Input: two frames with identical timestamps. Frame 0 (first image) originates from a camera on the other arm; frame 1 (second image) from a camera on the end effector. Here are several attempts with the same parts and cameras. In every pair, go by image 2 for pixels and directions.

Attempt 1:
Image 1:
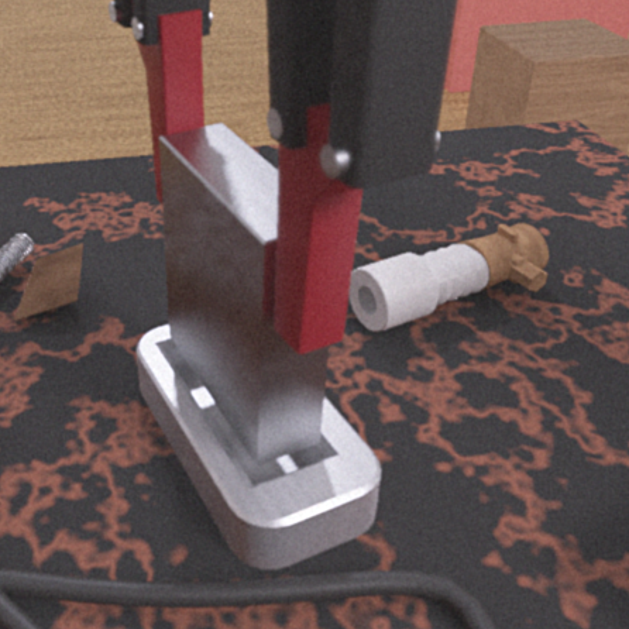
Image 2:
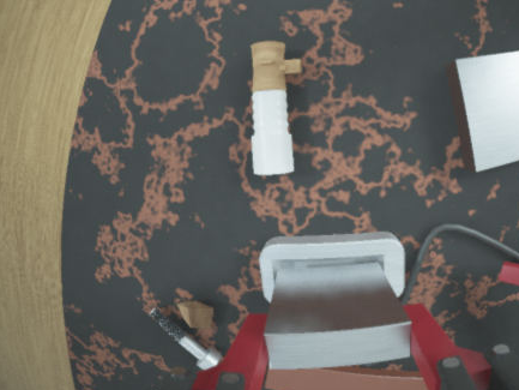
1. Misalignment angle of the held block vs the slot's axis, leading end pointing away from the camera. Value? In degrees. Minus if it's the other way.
0
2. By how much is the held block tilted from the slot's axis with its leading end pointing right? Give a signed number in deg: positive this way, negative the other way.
-2

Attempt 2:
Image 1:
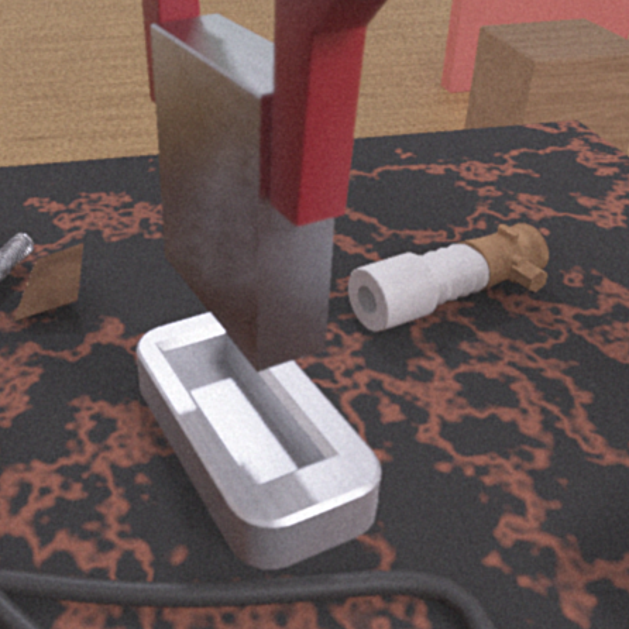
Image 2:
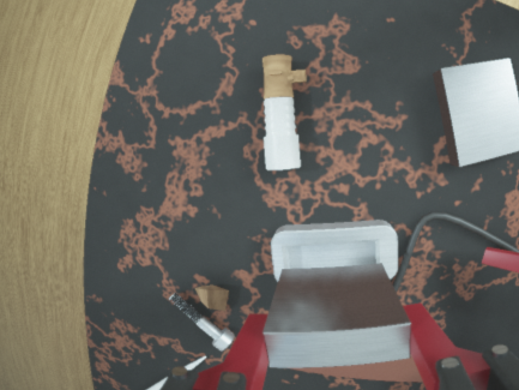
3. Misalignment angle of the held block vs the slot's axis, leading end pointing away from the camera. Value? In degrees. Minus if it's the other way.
0
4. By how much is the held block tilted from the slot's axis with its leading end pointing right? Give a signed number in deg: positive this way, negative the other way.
0

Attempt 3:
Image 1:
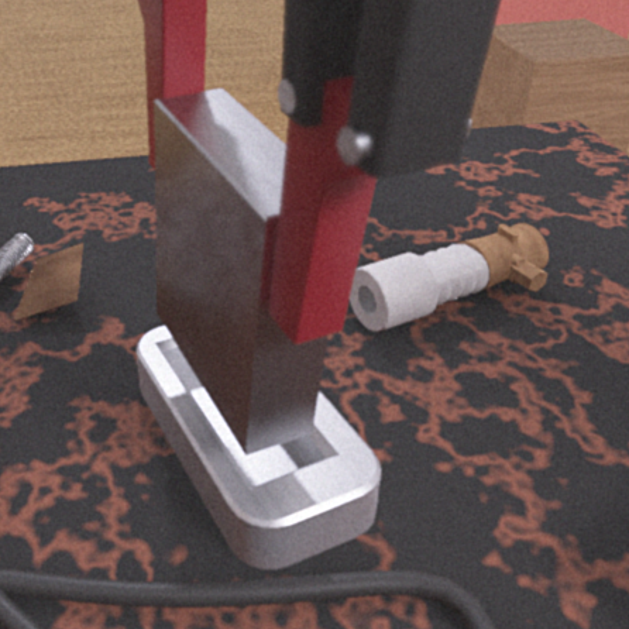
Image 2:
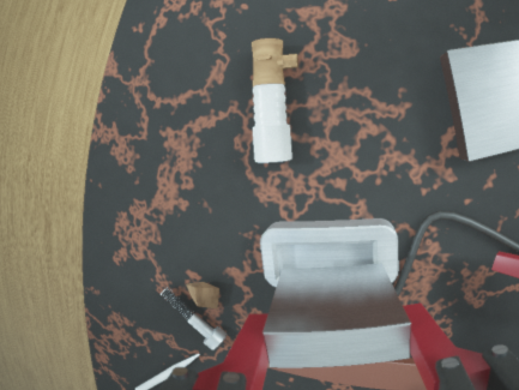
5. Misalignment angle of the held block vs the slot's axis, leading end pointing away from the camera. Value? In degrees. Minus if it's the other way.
2
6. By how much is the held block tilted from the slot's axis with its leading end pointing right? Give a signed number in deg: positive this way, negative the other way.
-4

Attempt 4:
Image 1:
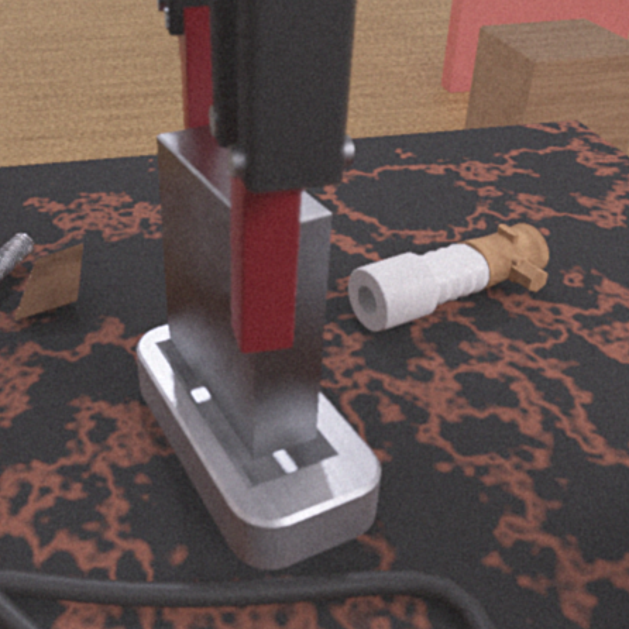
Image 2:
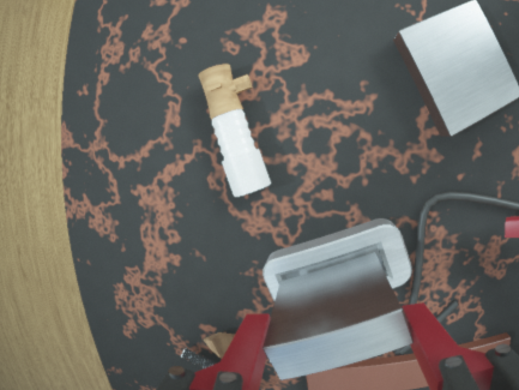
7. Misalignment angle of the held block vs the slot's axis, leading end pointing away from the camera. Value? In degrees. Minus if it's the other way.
0
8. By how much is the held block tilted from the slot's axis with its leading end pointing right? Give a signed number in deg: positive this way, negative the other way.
0

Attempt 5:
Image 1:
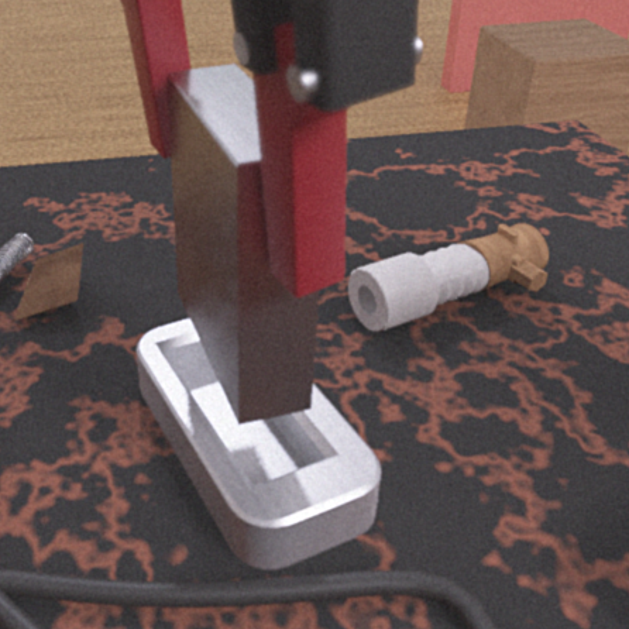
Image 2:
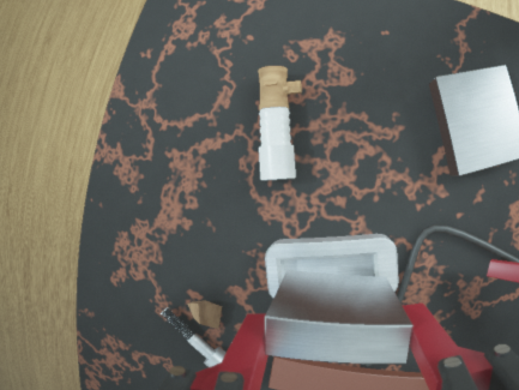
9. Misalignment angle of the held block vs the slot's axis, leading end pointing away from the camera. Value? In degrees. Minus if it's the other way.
0
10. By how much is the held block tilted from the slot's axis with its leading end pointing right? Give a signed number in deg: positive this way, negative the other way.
0
